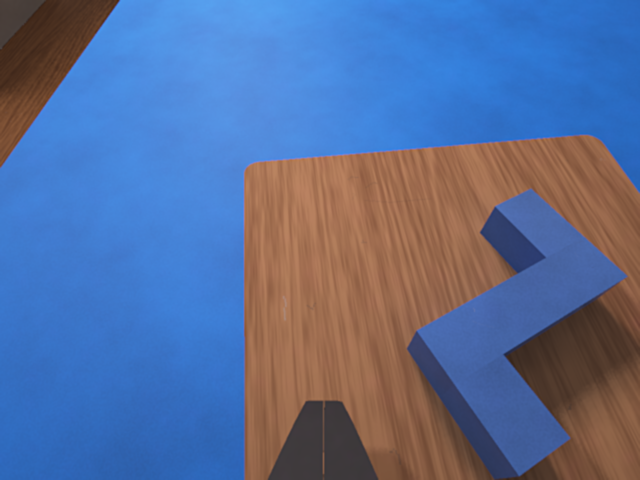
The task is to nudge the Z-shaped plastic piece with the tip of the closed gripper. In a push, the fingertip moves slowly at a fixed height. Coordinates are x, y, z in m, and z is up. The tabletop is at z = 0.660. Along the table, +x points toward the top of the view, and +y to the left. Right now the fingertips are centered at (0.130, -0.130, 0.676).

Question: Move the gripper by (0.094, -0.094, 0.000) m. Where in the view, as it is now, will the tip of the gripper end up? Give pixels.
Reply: (516, 197)

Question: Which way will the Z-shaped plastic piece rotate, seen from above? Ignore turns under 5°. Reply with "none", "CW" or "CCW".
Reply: CW
